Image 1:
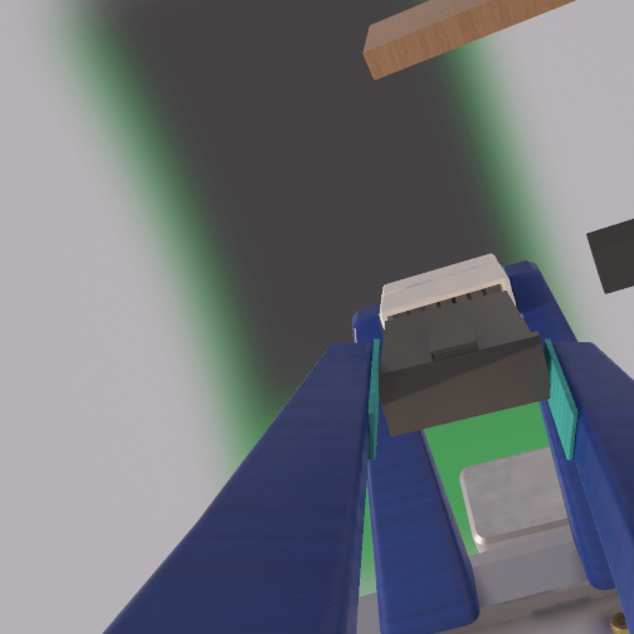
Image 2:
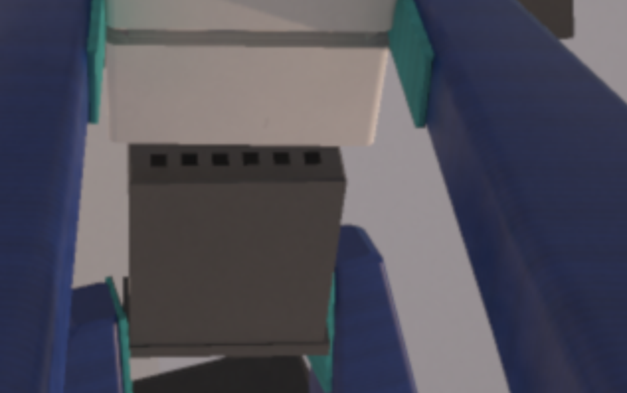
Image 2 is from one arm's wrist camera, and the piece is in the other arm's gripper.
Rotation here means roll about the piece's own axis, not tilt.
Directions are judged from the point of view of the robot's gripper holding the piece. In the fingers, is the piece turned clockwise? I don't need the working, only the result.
No
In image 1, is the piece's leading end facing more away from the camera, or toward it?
Away
